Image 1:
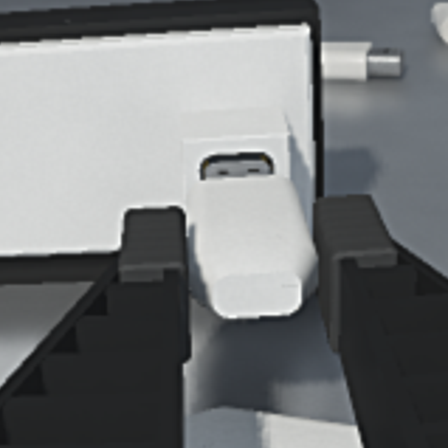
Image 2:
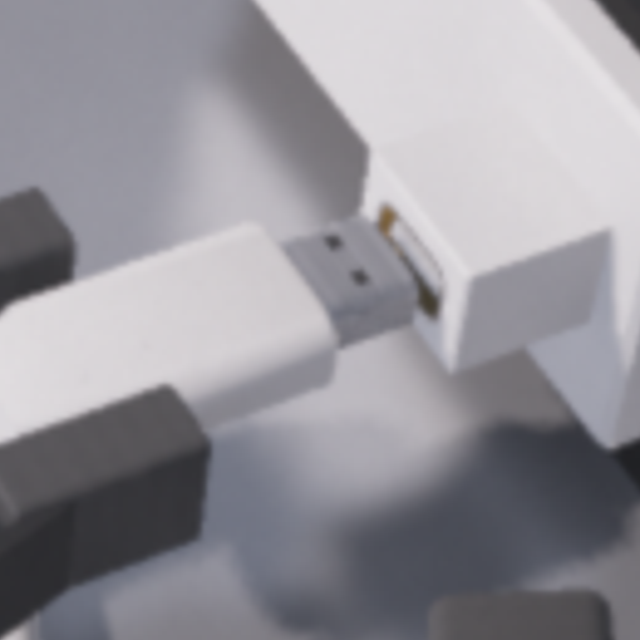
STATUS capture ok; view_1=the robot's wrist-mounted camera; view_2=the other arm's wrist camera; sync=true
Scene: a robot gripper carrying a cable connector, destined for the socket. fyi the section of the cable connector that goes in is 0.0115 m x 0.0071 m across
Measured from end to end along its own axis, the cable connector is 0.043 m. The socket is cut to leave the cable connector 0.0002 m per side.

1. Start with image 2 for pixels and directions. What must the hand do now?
It's lined up and straight, so push it straight in.

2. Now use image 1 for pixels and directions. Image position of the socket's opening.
(237, 176)

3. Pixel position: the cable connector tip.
(237, 180)

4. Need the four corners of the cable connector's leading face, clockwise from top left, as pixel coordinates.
(202, 163), (270, 158), (271, 197), (204, 201)

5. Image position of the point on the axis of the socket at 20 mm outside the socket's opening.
(244, 221)

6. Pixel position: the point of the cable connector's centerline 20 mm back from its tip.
(245, 226)

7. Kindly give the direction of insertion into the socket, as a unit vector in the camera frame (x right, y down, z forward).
[0.10, -0.27, 0.96]

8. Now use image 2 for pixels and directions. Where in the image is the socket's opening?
(409, 262)

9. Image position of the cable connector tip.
(387, 268)

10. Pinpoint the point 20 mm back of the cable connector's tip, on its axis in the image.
(209, 332)

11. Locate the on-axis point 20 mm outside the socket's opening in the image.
(231, 325)

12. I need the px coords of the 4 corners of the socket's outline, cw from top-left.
(383, 195), (445, 277), (435, 328), (374, 247)

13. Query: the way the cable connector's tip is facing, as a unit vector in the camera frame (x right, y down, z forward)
[0.88, -0.30, 0.36]

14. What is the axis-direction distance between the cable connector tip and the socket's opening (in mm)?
2.5

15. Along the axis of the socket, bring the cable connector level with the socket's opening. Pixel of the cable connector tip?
(409, 260)

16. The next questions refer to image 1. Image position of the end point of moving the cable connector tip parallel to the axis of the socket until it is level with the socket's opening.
(236, 175)
